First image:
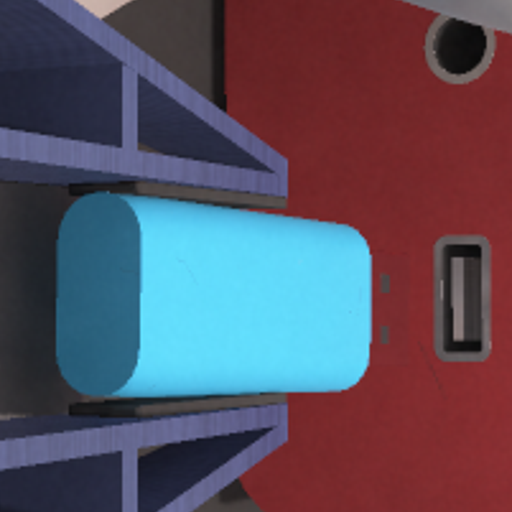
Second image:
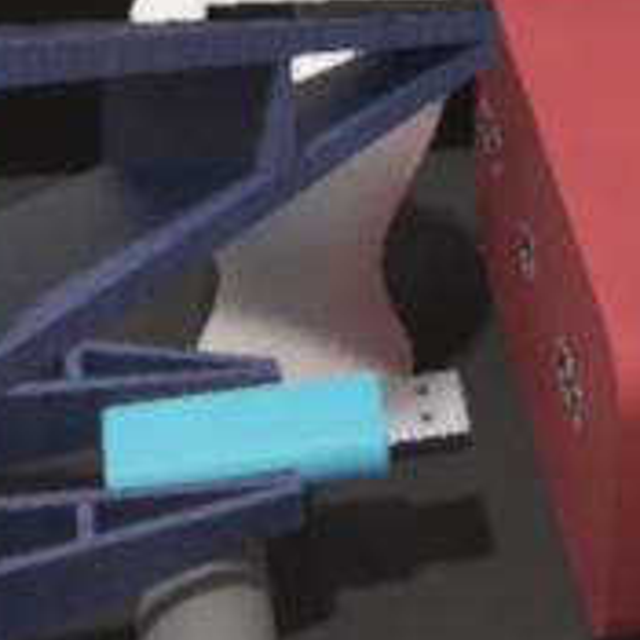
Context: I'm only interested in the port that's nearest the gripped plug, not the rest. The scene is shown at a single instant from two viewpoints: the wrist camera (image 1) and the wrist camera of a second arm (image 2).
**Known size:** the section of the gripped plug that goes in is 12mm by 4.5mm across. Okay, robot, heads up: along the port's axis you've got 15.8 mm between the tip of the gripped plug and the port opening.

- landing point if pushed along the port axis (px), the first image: (452, 310)

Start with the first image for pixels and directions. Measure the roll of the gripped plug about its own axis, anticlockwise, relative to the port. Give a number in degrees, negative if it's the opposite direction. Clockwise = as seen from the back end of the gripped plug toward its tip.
-1
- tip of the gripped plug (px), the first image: (391, 310)
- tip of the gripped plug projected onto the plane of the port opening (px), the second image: (570, 394)
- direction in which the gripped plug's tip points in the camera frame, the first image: [0.44, 0.03, 0.90]

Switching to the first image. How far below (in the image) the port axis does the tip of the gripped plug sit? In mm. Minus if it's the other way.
1.3
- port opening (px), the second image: (568, 382)
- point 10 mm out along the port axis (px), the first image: (425, 298)
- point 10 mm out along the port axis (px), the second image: (501, 391)
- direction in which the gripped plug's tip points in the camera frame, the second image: [0.97, -0.10, 0.23]

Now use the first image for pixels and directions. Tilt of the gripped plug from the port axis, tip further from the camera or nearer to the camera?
nearer

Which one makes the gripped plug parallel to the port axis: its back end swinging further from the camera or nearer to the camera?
nearer
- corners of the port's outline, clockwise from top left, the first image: (442, 245), (481, 244), (482, 353), (443, 352)

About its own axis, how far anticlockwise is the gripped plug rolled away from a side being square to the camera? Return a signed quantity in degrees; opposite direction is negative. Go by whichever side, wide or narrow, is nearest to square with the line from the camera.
3
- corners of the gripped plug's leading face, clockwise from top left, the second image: (457, 369), (470, 429), (470, 451), (458, 391)
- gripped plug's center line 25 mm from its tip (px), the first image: (266, 303)
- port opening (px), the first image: (462, 298)
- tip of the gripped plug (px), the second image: (464, 409)

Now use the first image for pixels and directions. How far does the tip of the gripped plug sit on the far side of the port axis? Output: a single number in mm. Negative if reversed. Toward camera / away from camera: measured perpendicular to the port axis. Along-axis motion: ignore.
1.2

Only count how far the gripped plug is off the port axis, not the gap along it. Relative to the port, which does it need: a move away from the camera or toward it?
toward

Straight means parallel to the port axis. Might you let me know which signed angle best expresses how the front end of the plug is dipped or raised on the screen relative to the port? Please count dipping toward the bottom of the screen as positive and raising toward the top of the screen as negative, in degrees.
+2°
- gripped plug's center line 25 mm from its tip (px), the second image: (290, 434)

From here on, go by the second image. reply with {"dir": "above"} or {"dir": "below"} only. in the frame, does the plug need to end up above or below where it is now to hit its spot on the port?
{"dir": "above"}

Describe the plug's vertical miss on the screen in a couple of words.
Too far down
